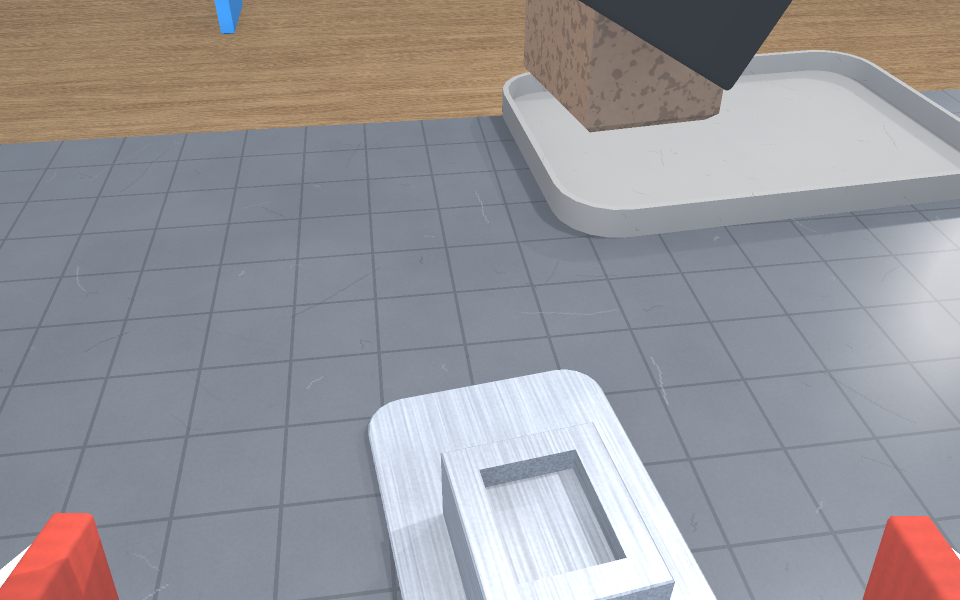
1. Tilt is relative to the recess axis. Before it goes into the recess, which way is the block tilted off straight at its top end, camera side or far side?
Far side
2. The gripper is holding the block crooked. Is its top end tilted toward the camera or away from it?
away
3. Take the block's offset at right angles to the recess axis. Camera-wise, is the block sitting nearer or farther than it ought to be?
nearer
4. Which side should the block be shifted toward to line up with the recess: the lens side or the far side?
the far side
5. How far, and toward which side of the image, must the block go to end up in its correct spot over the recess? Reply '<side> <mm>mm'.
left 3mm
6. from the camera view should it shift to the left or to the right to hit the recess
to the left
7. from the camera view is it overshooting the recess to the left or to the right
to the right
